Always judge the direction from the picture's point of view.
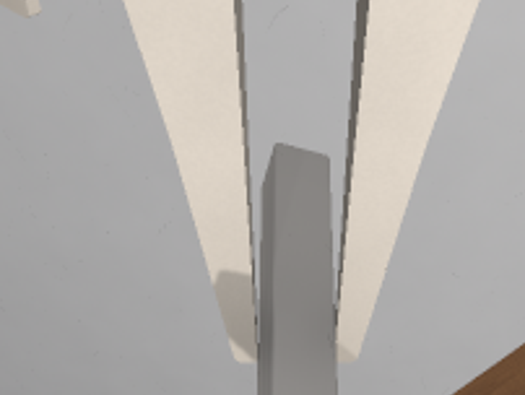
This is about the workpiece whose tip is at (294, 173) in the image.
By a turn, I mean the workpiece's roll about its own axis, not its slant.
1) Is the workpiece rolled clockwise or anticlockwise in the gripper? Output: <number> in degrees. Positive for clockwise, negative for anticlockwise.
16.2
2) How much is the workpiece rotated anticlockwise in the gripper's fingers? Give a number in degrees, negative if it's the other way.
-16.2
